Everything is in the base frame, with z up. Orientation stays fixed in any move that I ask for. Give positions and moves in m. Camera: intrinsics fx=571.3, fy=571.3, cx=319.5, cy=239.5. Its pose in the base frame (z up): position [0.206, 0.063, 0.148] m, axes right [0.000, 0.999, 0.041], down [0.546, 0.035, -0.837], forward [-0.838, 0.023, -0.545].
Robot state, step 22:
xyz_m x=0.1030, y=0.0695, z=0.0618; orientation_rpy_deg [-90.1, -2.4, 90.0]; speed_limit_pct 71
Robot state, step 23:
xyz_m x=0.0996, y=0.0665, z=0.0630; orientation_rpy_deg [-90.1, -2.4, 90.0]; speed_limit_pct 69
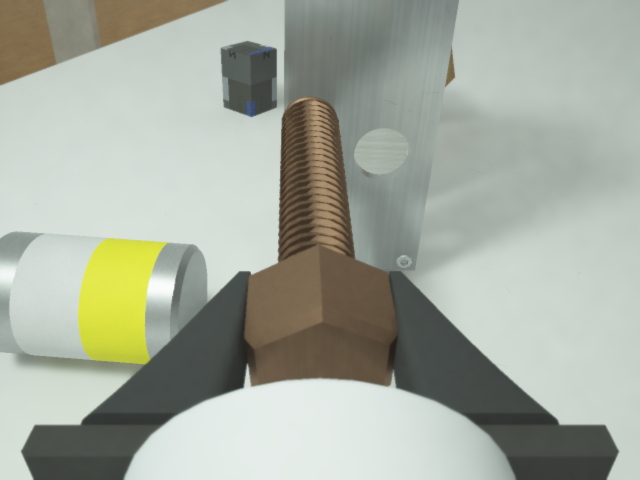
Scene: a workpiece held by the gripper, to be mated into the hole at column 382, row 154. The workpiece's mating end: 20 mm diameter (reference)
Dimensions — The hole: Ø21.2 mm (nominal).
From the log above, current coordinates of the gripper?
x=0.0996, y=0.0665, z=0.0630
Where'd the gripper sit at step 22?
x=0.1030, y=0.0695, z=0.0618
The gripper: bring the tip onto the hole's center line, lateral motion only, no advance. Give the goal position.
x=0.0996, y=0.0941, z=0.0466
